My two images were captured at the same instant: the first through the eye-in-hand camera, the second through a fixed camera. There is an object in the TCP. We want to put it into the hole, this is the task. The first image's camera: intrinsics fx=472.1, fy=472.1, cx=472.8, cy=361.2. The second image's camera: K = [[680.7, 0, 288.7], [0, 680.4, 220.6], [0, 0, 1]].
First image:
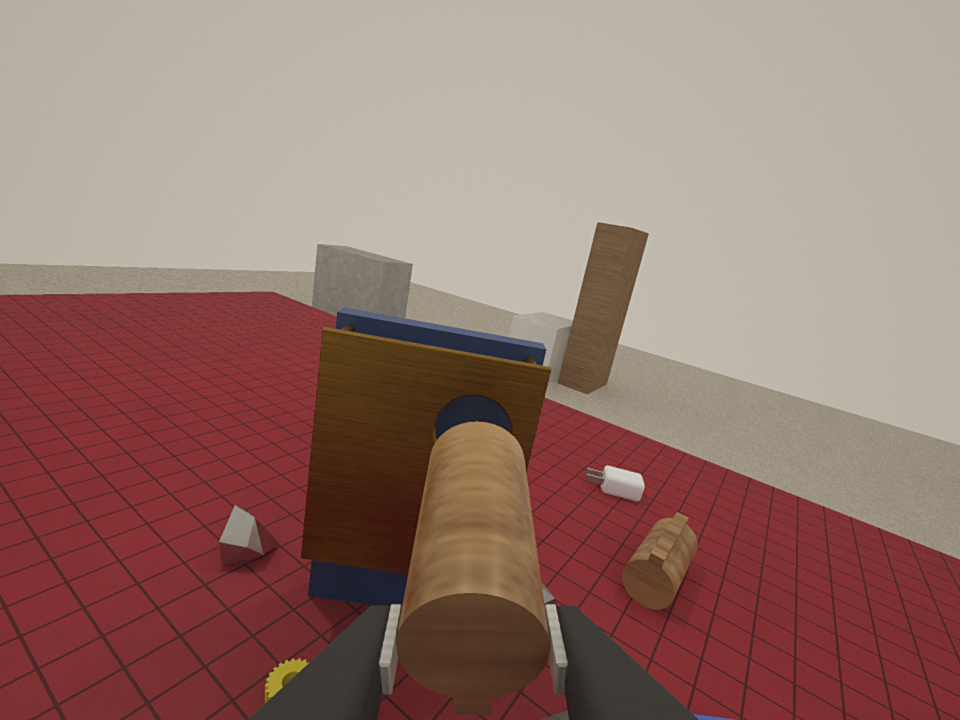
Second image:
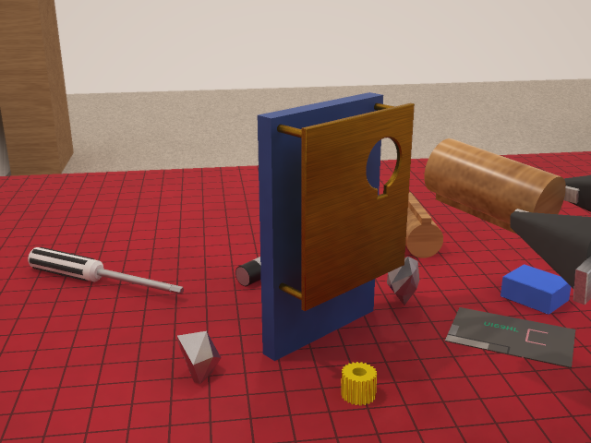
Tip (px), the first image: (477,463)
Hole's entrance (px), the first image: (472,432)
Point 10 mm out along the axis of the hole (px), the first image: (472,441)
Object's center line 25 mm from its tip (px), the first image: (476,509)
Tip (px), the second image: (441,165)
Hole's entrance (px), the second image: (384,163)
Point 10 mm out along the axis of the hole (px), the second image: (396,167)
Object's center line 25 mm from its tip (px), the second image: (476,178)
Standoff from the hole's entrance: 44.8 mm
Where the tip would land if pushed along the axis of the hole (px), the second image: (385,150)
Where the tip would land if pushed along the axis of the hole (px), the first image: (476,414)

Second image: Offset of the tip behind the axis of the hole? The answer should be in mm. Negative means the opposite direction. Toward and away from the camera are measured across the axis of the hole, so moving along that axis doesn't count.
-3.0

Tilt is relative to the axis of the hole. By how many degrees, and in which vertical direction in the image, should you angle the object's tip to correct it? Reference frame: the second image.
6° down

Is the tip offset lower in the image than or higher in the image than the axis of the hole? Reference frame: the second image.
Higher

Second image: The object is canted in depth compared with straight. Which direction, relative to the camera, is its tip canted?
Toward the camera

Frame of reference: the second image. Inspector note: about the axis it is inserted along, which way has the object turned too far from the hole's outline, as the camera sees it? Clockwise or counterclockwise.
counterclockwise

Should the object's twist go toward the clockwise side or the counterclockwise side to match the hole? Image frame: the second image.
clockwise
